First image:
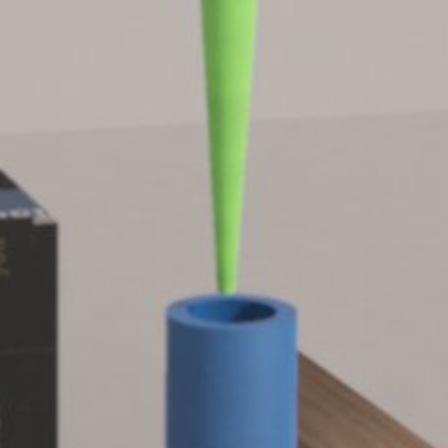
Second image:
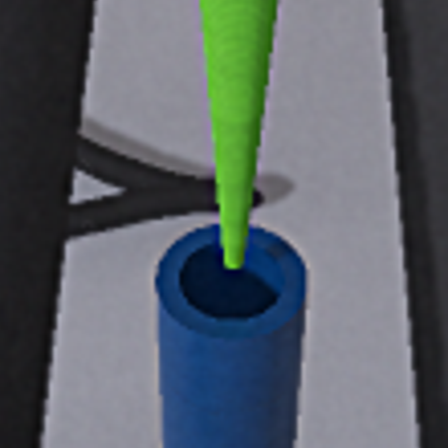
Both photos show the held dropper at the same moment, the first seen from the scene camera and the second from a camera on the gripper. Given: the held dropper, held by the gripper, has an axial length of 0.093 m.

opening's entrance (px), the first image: (231, 310)
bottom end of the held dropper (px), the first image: (225, 291)
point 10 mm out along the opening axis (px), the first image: (232, 211)
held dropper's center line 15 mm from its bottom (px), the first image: (227, 141)
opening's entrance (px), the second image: (231, 279)
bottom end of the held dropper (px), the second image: (234, 260)
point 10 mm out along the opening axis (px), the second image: (233, 206)
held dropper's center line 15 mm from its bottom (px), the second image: (236, 145)
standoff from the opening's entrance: 2.0 mm
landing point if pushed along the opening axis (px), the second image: (233, 274)
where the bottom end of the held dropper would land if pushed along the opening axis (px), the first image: (225, 311)
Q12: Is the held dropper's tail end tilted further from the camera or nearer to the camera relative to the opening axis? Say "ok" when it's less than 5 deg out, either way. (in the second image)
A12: ok
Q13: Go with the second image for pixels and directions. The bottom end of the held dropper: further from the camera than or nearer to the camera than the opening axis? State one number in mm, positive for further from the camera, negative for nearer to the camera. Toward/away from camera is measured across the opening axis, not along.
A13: 0.6
